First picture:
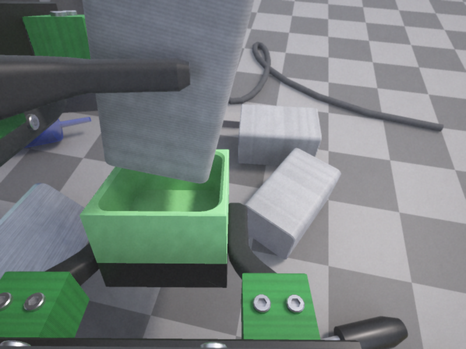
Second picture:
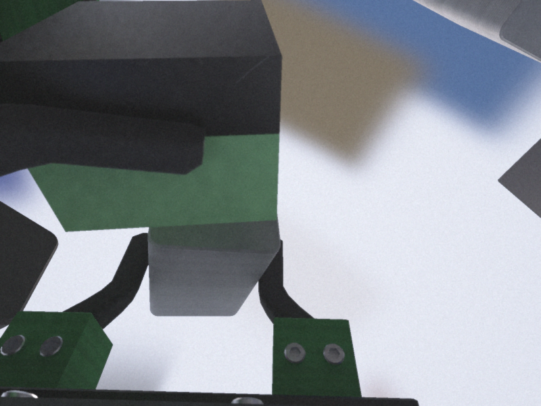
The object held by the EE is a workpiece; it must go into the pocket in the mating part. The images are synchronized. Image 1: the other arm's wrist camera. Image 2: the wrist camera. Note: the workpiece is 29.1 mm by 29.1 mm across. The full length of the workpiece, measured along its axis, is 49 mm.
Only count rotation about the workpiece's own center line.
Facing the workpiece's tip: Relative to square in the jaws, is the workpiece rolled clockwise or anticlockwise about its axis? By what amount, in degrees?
6° anticlockwise
